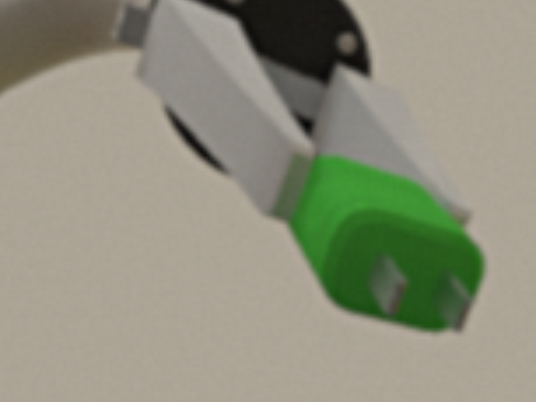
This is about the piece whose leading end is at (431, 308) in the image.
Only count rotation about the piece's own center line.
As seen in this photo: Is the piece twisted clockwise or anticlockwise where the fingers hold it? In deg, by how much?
Anticlockwise, 3.5°
